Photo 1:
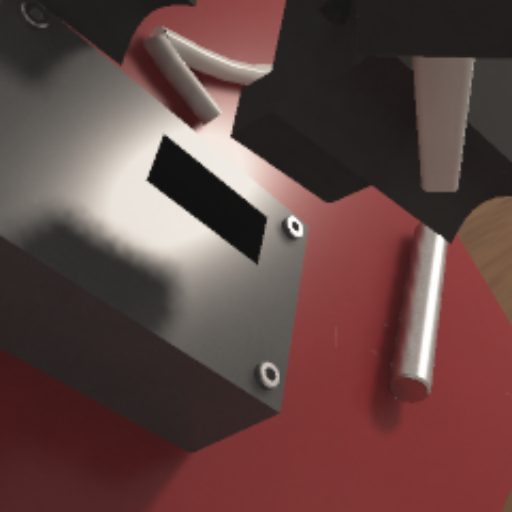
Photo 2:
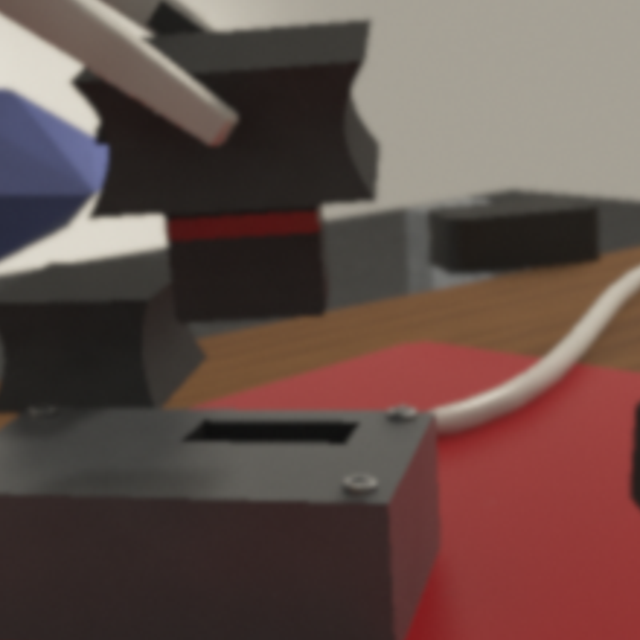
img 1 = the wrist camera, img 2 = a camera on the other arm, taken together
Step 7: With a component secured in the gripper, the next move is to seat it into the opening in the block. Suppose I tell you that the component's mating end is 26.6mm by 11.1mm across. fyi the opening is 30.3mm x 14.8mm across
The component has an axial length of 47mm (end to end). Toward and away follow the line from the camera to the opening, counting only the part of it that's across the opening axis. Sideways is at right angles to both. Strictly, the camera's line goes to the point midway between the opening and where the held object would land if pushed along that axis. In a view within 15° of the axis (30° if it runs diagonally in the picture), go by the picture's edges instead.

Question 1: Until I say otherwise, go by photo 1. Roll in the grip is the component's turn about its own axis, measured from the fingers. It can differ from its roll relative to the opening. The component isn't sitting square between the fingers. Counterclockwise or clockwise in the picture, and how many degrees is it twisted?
Counterclockwise, 8°
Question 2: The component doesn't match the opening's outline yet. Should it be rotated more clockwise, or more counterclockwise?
It should be rotated more clockwise.
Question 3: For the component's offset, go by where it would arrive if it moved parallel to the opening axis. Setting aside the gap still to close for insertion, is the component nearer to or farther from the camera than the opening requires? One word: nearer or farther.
nearer
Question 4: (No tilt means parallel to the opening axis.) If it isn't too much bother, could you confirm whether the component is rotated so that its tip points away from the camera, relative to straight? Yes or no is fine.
Yes
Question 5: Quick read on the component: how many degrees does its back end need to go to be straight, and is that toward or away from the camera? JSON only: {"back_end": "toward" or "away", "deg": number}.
{"back_end": "away", "deg": 8}
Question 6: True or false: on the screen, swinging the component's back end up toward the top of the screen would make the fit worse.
False
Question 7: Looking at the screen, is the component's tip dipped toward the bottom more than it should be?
No
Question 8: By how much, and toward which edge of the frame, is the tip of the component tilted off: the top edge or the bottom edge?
5° toward the top edge
